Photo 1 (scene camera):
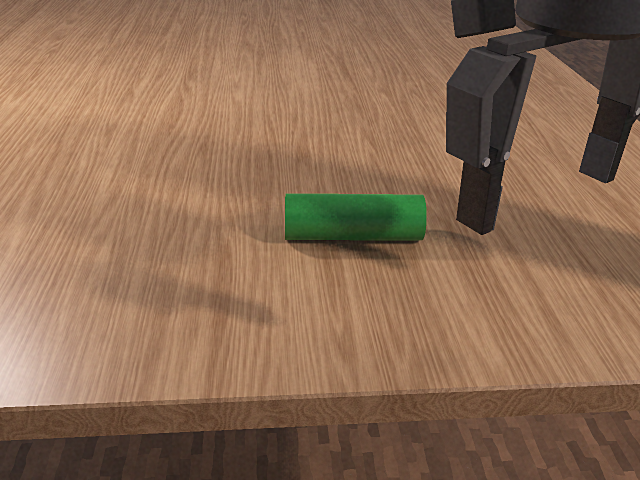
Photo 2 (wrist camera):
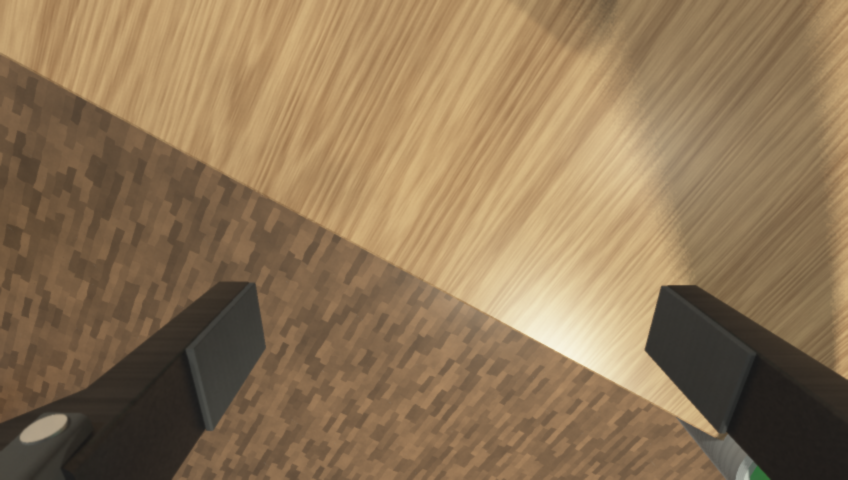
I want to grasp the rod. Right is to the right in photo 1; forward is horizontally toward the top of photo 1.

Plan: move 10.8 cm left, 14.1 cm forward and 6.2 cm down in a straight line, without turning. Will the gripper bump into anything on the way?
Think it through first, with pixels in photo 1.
Path of the gripper's tip: (539, 198) to (351, 178)
Height above the table: 11.6 cm to 5.4 cm
Nothing is in the way.
Answer: No.
